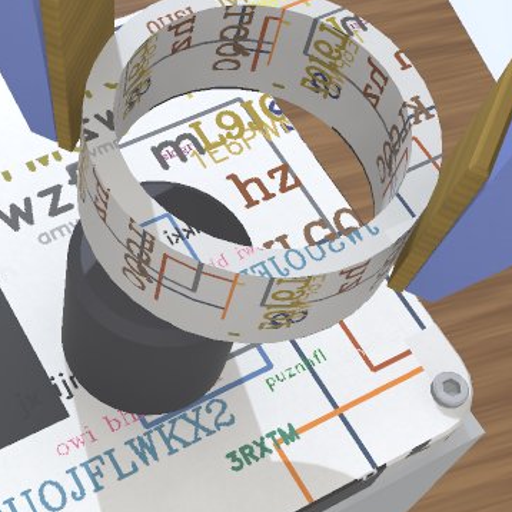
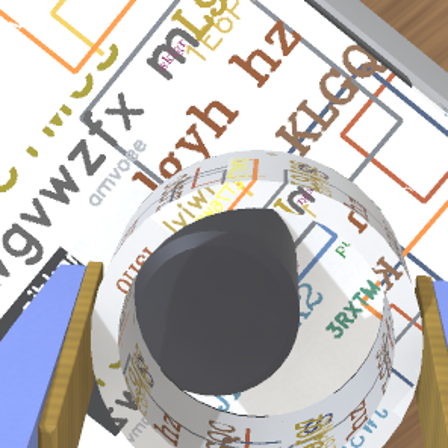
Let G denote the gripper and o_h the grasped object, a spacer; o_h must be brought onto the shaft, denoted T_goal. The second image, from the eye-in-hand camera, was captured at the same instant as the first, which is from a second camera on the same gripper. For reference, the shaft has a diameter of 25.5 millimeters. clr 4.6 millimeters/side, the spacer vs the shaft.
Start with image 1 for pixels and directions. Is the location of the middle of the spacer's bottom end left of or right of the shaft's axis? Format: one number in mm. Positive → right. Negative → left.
7.6
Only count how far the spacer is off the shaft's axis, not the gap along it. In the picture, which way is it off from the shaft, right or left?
right
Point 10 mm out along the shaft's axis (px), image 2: (209, 345)
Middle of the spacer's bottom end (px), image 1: (239, 197)
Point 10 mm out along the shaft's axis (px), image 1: (172, 215)
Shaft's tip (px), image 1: (163, 254)
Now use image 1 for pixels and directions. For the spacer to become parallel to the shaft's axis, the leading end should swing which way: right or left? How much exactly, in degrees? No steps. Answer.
0 degrees
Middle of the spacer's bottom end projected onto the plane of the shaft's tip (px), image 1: (228, 233)
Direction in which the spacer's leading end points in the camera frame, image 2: [0.03, -0.11, 0.99]
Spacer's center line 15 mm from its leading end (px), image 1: (260, 127)
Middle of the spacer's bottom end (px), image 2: (258, 296)
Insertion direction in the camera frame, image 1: [-0.08, 0.49, 0.87]
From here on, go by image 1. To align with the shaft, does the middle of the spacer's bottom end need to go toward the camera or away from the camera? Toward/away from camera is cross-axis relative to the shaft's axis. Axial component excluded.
Toward
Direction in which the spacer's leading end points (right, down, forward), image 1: [-0.07, 0.50, 0.86]
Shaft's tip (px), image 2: (213, 318)
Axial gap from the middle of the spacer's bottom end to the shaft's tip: 9.1 mm
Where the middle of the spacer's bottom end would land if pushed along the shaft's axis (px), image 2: (259, 274)
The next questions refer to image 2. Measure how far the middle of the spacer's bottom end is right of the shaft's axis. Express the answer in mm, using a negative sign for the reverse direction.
6.1
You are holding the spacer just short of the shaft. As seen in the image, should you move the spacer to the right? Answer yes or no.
No
